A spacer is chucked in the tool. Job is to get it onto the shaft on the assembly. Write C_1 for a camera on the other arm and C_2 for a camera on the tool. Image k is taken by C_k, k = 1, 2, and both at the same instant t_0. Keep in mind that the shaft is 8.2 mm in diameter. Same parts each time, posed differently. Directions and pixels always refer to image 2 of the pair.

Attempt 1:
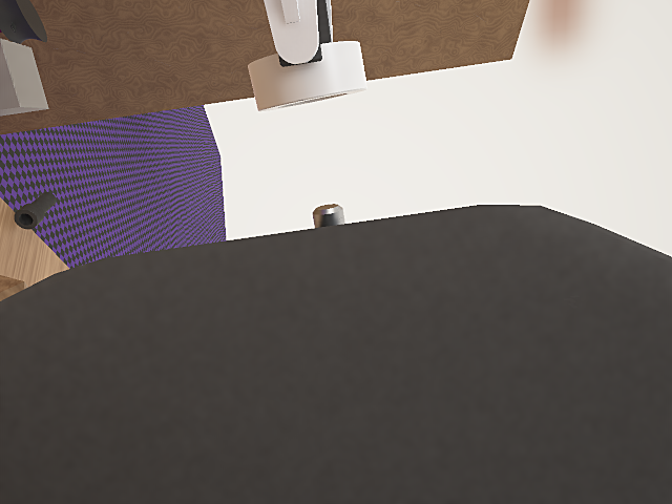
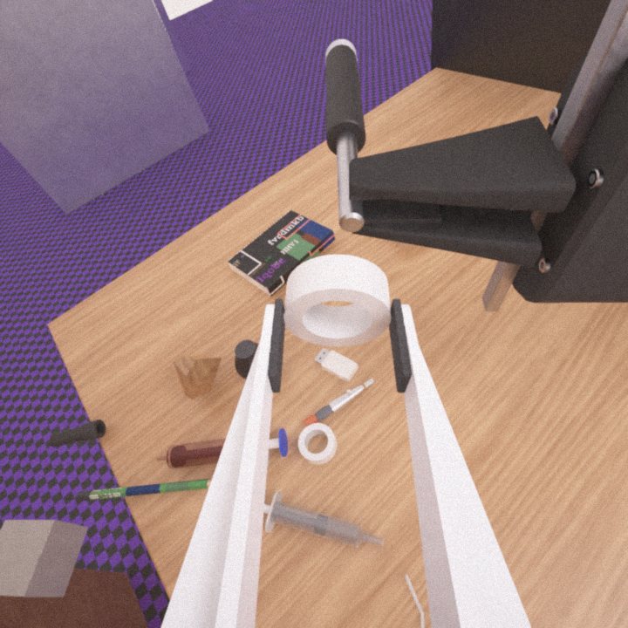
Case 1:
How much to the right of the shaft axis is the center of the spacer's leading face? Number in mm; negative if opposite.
-5.2
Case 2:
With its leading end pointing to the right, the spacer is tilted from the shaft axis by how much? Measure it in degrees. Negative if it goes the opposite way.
1
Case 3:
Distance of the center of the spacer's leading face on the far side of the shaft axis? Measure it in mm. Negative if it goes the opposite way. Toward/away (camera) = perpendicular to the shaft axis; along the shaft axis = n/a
-0.5

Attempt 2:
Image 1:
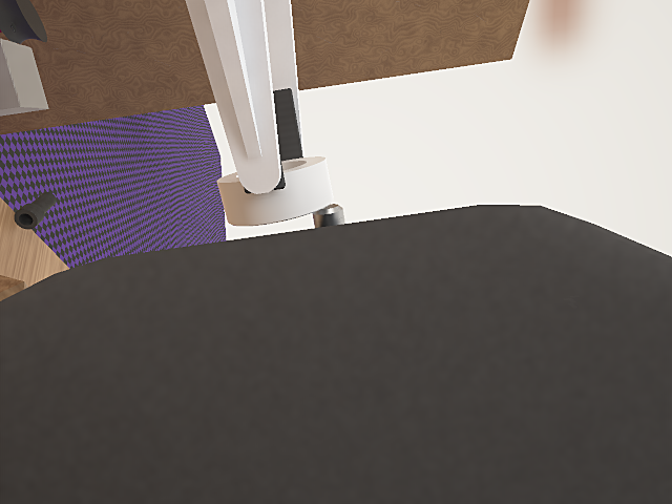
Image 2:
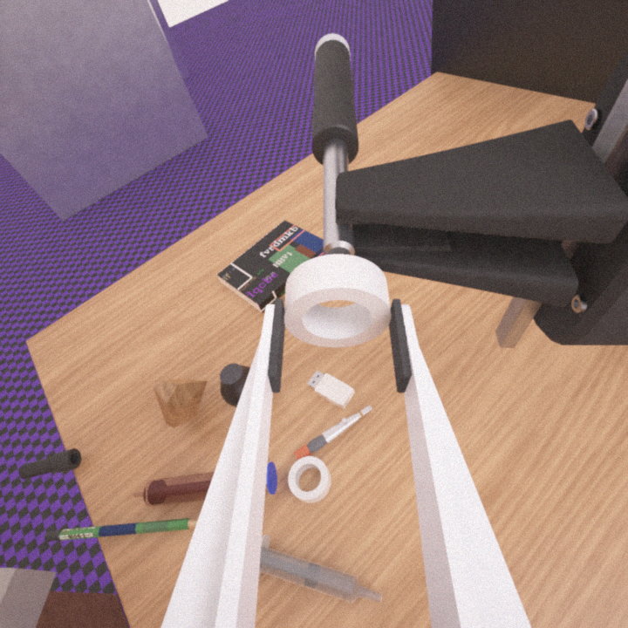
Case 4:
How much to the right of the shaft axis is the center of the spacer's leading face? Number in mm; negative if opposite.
-1.0
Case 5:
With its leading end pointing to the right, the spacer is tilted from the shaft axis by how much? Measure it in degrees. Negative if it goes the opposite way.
-1
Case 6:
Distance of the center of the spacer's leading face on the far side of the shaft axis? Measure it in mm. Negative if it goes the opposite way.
12.2

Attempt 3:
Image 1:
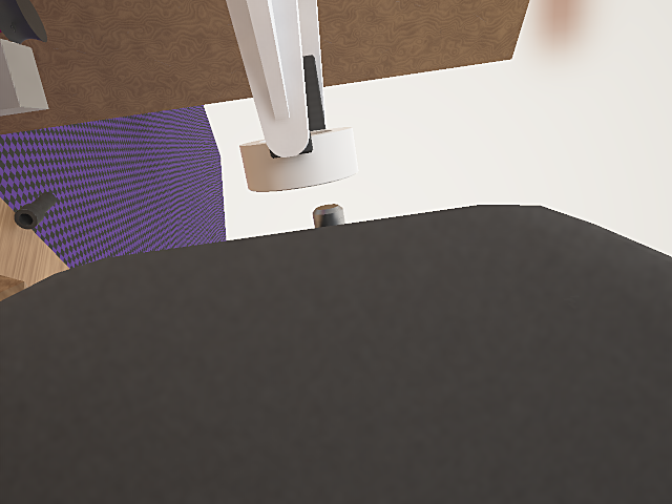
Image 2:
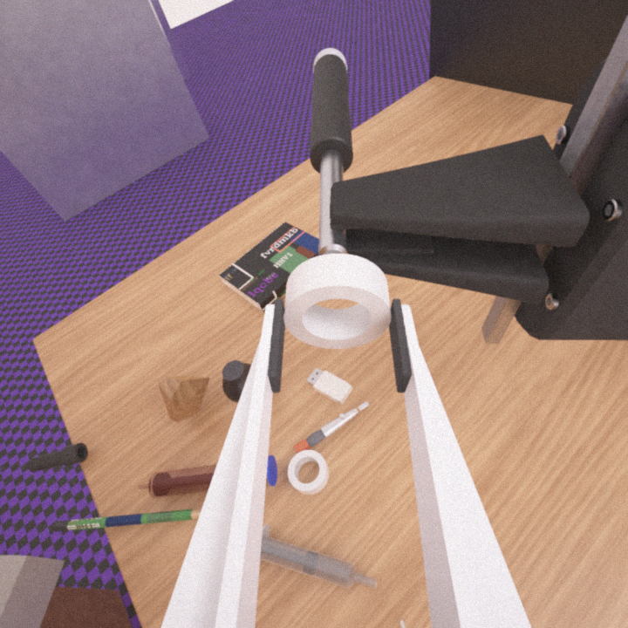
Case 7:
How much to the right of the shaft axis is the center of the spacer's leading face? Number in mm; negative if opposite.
0.9
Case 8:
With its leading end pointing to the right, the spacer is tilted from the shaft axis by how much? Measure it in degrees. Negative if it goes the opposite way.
0
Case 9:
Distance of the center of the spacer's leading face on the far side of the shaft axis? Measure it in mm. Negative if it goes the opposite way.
4.7

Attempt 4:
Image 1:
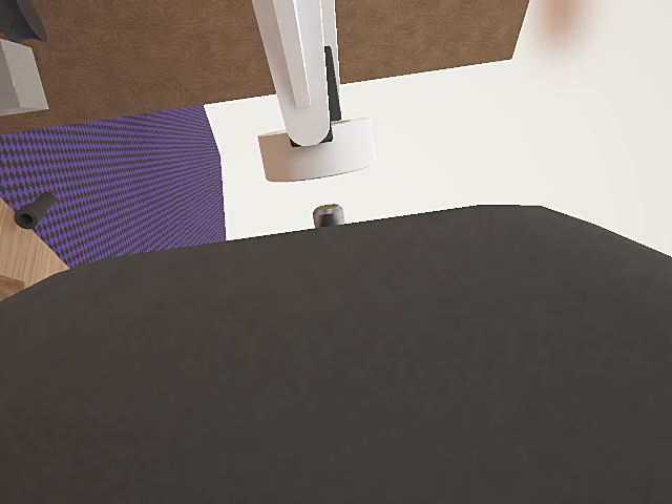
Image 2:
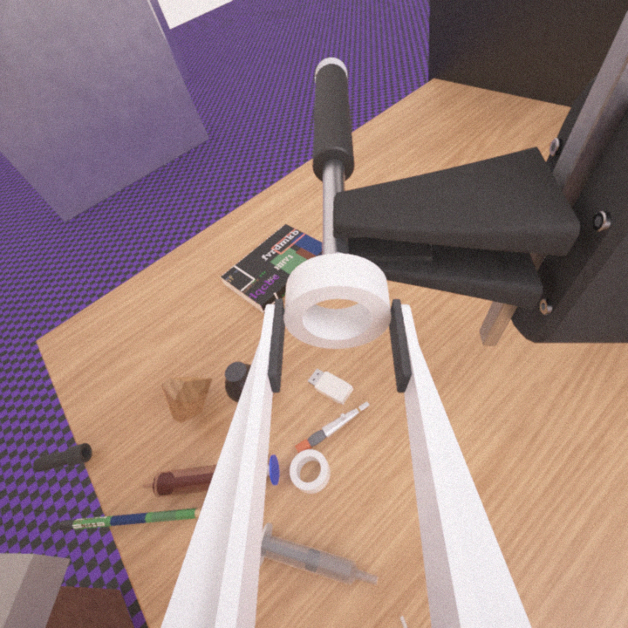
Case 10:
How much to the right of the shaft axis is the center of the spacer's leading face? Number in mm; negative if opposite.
0.0
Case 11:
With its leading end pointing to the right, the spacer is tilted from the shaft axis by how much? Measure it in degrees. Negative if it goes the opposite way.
0
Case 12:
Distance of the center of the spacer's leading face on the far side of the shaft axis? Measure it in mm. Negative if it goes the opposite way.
0.0

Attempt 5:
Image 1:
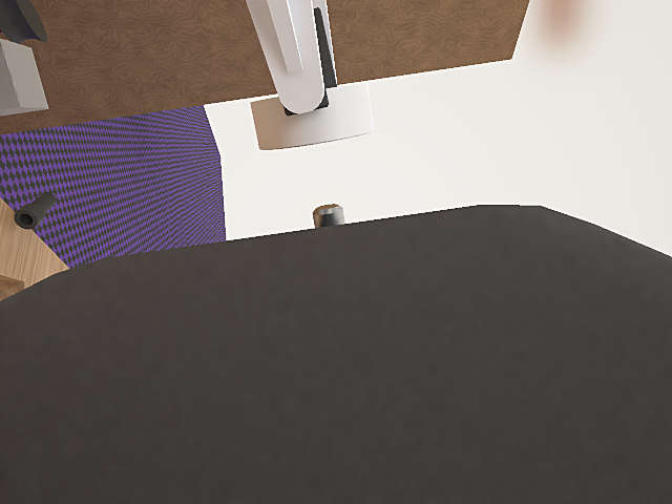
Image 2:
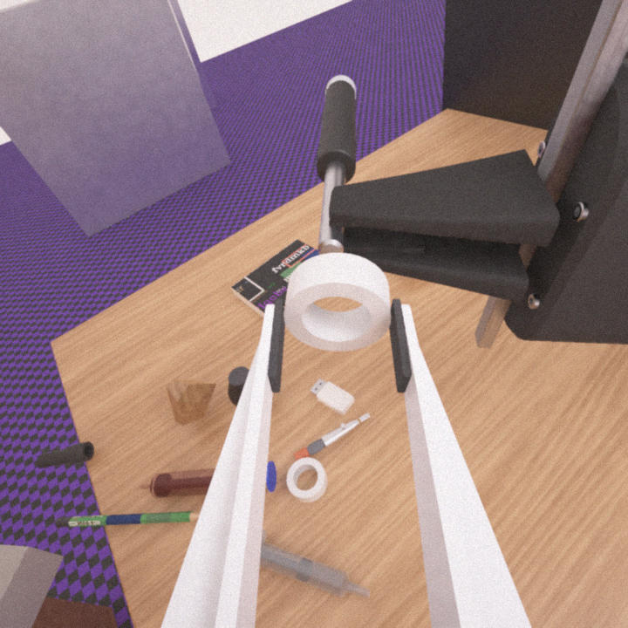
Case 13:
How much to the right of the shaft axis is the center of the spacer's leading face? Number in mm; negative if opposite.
2.9
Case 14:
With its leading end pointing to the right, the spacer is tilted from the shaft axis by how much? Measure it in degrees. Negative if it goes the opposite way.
0
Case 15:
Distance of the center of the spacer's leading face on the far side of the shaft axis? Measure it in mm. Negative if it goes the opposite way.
-0.6
